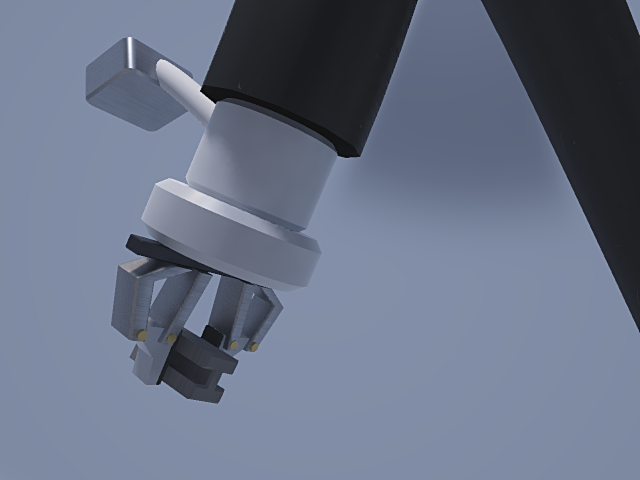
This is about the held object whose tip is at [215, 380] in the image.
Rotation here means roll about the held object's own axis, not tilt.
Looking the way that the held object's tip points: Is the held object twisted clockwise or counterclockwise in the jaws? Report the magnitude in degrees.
counterclockwise, 8.3°

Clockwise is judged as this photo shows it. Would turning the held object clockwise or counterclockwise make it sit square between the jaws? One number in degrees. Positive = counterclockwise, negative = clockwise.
8.3

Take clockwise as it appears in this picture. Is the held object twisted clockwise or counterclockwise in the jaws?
clockwise

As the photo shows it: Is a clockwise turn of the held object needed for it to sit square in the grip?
no
